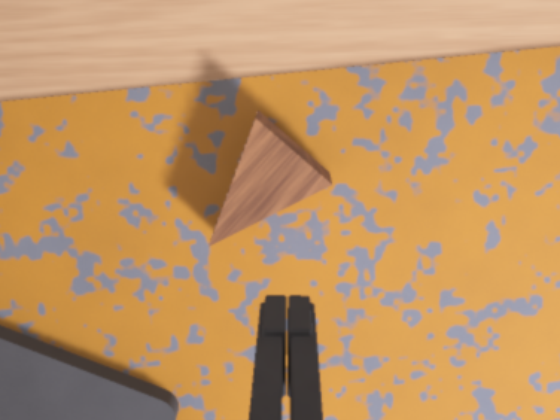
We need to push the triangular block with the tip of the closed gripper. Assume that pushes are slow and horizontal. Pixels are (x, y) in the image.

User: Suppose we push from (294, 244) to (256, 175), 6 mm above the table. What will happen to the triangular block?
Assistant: It slides, and turns clockwise by about 30° (seen from above).
